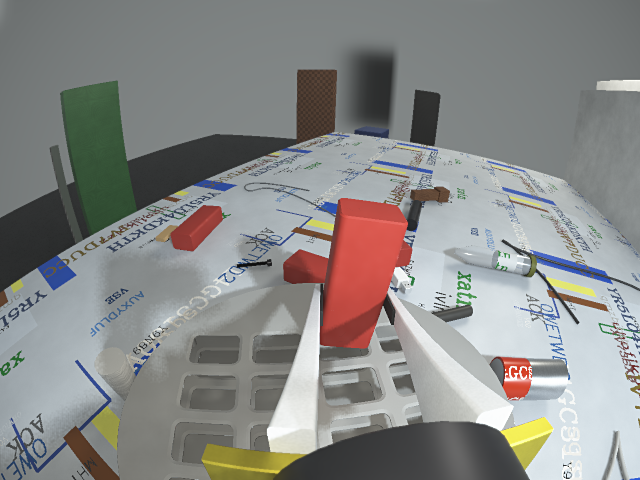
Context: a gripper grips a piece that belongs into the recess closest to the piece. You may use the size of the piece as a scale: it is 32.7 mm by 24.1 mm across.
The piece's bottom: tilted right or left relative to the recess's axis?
left
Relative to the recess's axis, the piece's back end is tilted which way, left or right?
right
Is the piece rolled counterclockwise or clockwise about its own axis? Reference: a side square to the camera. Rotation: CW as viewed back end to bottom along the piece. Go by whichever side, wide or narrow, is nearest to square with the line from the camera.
counterclockwise
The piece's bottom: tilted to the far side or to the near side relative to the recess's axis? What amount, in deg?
near side, 1°
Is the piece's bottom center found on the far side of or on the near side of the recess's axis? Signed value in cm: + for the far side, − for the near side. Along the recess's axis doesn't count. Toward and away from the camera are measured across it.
-0.01
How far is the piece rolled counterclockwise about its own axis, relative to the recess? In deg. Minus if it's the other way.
-8
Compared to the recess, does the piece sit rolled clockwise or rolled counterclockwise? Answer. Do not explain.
clockwise
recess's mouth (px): [341, 342]
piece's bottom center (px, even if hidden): [342, 333]
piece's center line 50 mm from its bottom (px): [358, 271]
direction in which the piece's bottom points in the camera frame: [-0.12, 0.87, 0.48]
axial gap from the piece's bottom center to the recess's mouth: 0.90 cm
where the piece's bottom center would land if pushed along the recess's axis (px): [341, 342]
